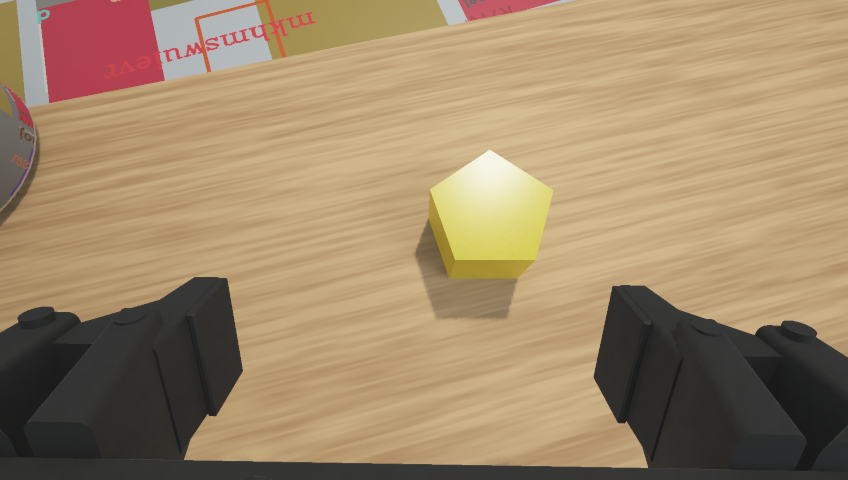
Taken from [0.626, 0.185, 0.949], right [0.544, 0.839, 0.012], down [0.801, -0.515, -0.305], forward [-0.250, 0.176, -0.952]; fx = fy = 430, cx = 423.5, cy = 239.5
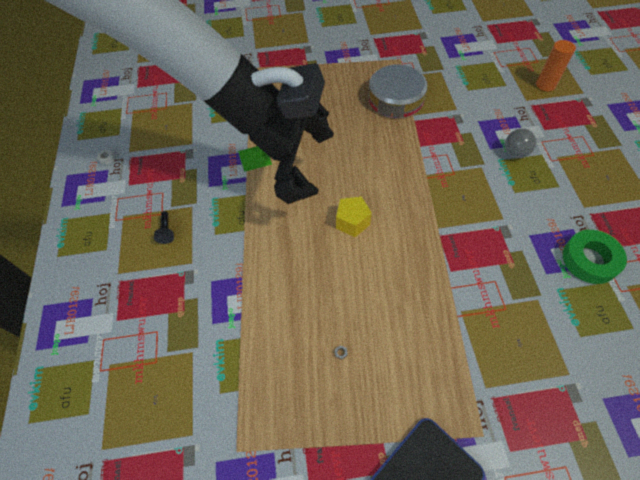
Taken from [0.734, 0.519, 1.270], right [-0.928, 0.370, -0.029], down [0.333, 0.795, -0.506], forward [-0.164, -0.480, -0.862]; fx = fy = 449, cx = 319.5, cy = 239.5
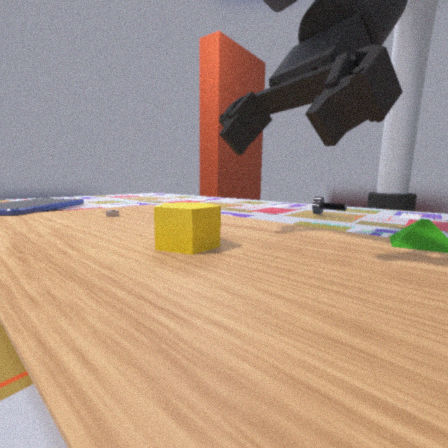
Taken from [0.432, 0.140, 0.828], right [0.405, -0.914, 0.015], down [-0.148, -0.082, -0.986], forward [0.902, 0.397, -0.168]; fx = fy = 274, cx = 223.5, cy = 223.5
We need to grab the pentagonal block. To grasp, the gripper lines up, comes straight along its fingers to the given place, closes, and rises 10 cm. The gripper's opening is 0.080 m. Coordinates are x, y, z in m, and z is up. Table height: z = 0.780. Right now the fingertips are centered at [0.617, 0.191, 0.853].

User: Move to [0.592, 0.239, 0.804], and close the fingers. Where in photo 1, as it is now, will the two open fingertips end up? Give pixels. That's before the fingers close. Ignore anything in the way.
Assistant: [382, 209] and [603, 214]

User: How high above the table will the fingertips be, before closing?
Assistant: 0.024 m

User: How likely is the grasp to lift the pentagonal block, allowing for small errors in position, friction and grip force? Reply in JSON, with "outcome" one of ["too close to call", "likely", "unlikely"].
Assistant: {"outcome": "too close to call"}

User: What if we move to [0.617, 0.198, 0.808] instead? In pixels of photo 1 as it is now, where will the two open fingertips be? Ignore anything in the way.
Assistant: [312, 331] and [560, 335]

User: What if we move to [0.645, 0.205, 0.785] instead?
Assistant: [382, 392] and [604, 396]

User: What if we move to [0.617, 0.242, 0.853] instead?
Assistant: [430, 209] and [763, 216]

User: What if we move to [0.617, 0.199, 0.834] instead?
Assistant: [292, 318] and [594, 324]

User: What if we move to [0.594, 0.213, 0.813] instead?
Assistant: [314, 243] and [556, 248]
